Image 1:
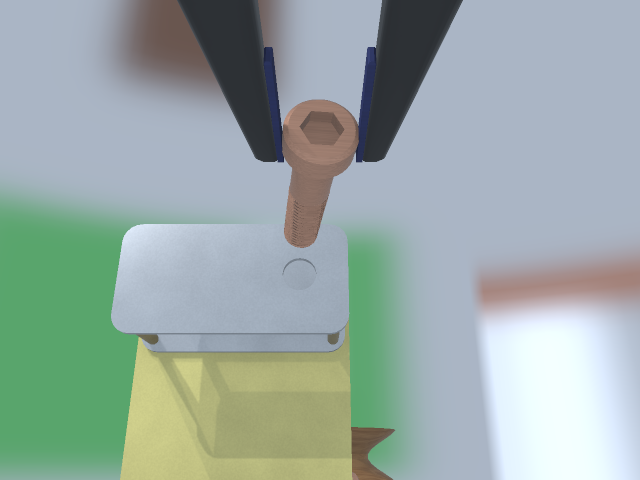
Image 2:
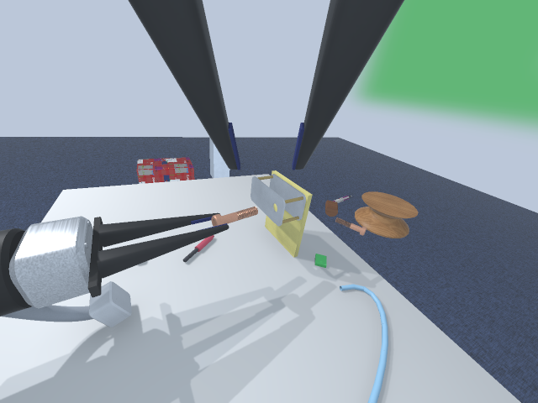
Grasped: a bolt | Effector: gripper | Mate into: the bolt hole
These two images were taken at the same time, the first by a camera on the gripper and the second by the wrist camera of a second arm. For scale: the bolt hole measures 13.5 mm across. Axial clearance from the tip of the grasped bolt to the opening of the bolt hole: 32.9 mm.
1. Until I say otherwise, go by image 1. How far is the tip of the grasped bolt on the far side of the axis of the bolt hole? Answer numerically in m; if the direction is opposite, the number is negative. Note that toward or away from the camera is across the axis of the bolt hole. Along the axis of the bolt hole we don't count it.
0.004
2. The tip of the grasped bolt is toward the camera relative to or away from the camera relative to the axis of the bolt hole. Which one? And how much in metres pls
away, 0.004 m
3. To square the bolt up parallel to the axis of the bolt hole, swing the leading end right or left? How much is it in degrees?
right, 6.7 deg
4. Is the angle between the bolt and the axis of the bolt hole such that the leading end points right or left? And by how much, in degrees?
left, 6.7 deg
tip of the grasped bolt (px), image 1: [300, 232]
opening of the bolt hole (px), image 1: [299, 273]
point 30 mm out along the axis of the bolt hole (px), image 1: [296, 246]
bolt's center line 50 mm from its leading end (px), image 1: [316, 155]
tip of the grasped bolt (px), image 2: [255, 210]
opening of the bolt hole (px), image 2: [274, 207]
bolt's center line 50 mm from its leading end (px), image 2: [223, 220]
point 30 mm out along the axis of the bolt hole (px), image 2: [256, 211]
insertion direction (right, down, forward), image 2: [0.85, -0.18, 0.50]
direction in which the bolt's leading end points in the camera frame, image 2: [0.78, -0.22, 0.59]
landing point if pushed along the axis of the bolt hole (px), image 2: [275, 206]
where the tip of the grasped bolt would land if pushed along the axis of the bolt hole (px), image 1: [303, 264]
